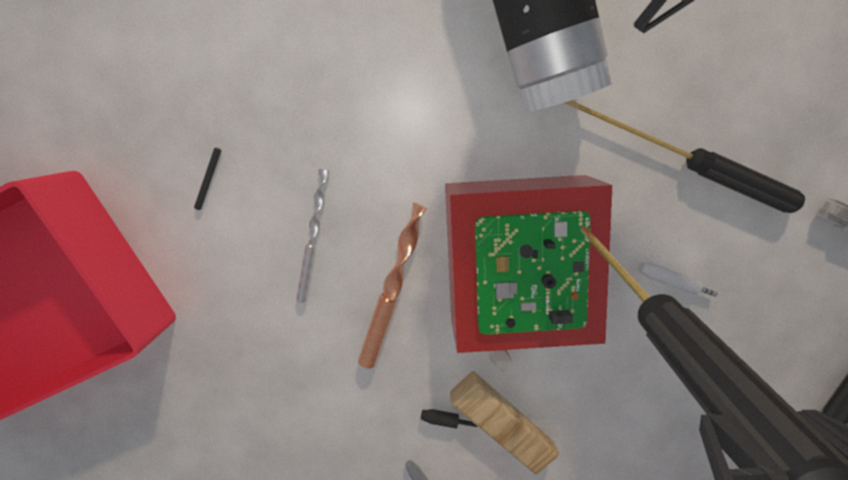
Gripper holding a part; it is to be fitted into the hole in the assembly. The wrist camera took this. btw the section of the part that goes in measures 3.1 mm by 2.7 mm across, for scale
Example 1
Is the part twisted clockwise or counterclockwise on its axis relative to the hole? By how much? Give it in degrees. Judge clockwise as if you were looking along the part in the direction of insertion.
Unclear from this view: probably between 29° clockwise and 14° counterclockwise. A closer look or another angle would help.

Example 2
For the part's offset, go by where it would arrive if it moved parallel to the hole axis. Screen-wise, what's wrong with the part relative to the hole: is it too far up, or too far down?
It's too far up on the screen.

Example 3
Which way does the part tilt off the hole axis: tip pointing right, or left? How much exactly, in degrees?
4° right

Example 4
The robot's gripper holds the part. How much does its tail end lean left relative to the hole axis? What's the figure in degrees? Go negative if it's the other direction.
4

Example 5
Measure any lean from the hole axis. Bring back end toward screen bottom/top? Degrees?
Toward screen top, 4°

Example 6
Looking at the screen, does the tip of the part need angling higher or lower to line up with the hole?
Lower

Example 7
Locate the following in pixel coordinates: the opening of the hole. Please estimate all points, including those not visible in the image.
(549, 282)

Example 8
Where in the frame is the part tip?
(583, 228)

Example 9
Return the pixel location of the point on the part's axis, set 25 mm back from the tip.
(599, 246)

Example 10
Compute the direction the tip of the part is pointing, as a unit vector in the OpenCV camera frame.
[0.04, -0.32, 0.95]

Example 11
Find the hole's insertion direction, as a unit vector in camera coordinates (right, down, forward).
[-0.02, -0.25, 0.97]

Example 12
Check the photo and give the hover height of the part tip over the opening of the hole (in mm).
8.1

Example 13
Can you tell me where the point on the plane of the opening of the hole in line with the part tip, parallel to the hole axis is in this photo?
(577, 224)

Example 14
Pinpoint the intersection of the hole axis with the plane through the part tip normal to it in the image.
(554, 288)

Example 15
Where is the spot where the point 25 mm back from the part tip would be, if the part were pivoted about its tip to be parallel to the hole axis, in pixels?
(603, 242)
